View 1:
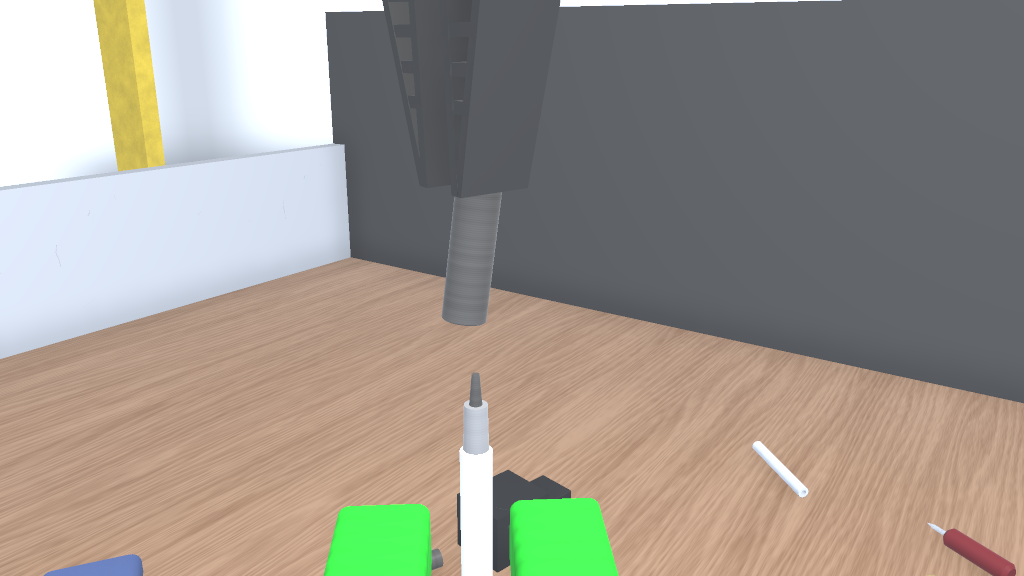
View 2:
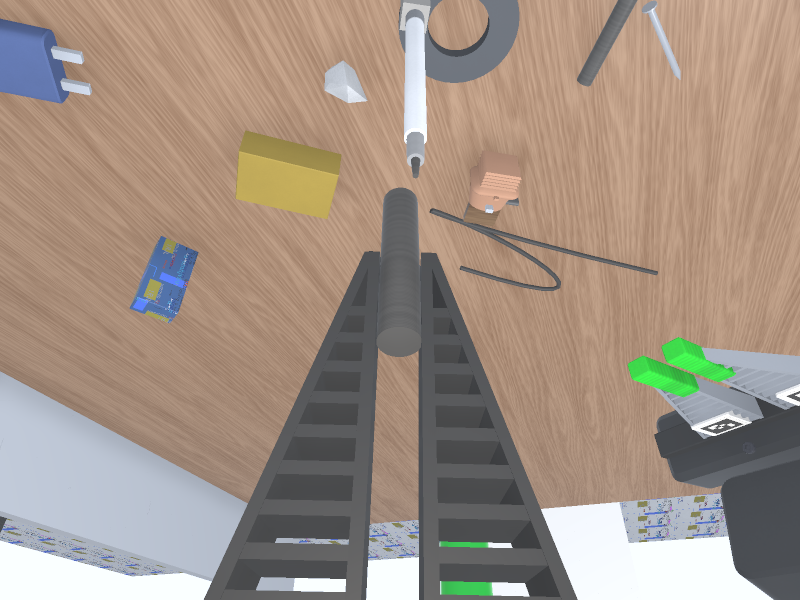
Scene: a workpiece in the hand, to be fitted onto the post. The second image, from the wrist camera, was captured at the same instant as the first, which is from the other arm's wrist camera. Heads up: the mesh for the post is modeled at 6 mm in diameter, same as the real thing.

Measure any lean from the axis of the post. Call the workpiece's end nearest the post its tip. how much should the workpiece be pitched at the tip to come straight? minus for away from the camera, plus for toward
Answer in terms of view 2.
+7.9°

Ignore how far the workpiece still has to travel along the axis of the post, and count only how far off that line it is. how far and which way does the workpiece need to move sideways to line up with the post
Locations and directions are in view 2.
4.5 mm right

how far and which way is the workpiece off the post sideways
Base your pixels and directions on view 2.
4.5 mm left

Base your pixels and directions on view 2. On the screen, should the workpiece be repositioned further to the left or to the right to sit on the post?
It should be repositioned further to the right.
